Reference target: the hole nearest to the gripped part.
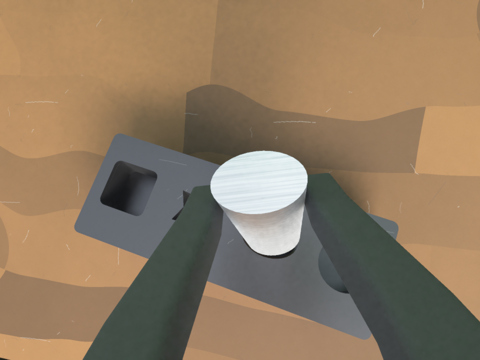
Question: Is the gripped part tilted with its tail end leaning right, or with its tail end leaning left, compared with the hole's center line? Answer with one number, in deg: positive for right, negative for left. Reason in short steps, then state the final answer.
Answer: Tip at [273, 237]
50 mm back along its center line: [268, 218]
If it were straight, that would be at [274, 226]
The difference has a component of 5.9 px left
At about 2.34 px/mm, that's 5.9 / 2.34 = 2.5 mm
Its tail end leans asin(2.5 / 50) = 3° that way, so its tip points right
So: -3

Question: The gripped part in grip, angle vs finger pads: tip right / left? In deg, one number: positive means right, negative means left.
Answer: 3

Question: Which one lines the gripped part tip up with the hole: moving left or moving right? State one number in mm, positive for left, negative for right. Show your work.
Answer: Tip at [273, 237], hole at [269, 236]
Gap along the axis ≈ 6.8 mm
Pushed straight in, it lands at [273, 238]
Its miss has a component of 3.6 px right
Scale that way ≈ 1.74 px/mm
Offset = 3.6 / 1.74 = 2.1 mm
So: 2.1

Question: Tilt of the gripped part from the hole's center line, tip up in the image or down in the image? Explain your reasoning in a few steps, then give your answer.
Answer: Tip at [273, 237]
50 mm back along its center line: [268, 218]
If it were straight, that would be at [274, 226]
The difference has a component of 8.5 px up in the image
At about 2.32 px/mm, that's 8.5 / 2.32 = 3.7 mm
Its tail end leans asin(3.7 / 50) = 4° that way, so its tip points down in the image
So: Down

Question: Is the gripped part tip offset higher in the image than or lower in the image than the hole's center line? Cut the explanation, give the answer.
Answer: Lower

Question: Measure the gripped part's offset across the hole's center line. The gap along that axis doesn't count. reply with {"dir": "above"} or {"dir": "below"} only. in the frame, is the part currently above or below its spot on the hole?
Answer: {"dir": "below"}

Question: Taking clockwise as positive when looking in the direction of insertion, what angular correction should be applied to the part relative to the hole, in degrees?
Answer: 25°

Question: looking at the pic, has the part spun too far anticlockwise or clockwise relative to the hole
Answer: anticlockwise

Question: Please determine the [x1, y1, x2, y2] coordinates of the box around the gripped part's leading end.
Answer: [247, 219, 299, 255]

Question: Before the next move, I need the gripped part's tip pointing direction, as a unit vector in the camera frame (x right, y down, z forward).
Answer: [0.13, 0.31, 0.94]

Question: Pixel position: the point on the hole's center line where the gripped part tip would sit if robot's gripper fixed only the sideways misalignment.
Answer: [269, 235]
